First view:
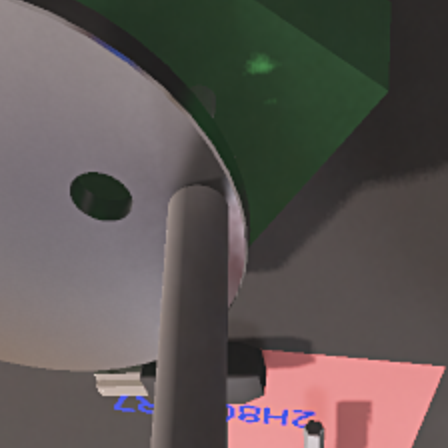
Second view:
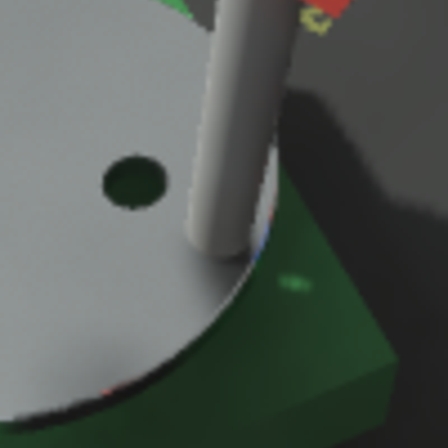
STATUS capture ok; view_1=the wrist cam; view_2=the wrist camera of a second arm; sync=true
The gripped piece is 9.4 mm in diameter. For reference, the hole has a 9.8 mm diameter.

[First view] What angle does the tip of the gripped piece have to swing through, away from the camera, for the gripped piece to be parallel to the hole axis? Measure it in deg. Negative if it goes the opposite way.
-5.4
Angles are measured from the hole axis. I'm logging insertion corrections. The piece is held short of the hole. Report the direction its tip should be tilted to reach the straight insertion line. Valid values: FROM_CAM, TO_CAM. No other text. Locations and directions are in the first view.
TO_CAM
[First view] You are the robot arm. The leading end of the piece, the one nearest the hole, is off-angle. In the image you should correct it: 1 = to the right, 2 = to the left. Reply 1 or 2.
1
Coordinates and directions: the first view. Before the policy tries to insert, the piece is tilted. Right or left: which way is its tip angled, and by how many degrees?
Left, 4.6 degrees
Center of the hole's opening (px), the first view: [101, 197]
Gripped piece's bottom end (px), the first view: [198, 210]
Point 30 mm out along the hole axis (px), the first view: [60, 355]
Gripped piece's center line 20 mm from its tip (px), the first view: [194, 307]
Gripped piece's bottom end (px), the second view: [219, 229]
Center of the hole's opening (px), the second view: [135, 182]
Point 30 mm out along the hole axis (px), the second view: [115, 42]
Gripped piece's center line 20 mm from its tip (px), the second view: [234, 144]
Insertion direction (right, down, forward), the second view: [-0.01, 0.59, 0.81]
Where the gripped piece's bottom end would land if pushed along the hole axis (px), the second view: [219, 232]
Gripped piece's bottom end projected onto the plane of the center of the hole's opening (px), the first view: [199, 207]
